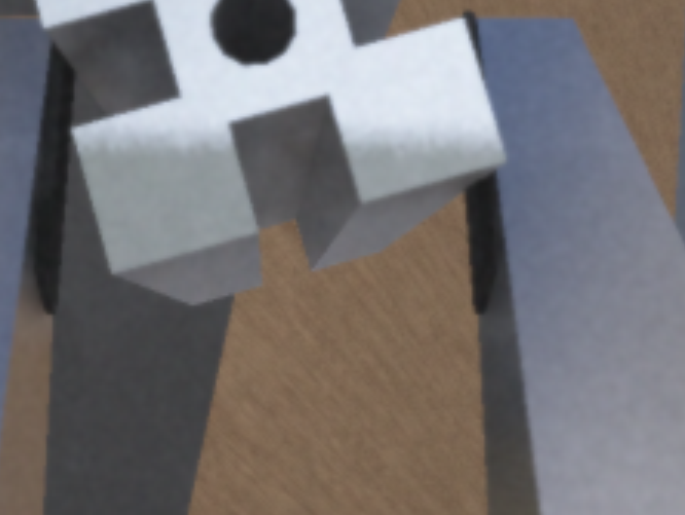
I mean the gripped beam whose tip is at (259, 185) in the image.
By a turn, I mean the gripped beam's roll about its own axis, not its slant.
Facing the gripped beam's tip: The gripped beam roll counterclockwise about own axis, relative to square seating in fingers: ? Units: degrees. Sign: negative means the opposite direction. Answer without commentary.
-16

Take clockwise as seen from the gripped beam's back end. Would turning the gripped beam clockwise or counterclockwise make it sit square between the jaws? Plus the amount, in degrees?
Clockwise, 16°

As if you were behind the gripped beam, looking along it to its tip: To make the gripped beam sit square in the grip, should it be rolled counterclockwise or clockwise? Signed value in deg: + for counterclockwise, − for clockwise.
-16
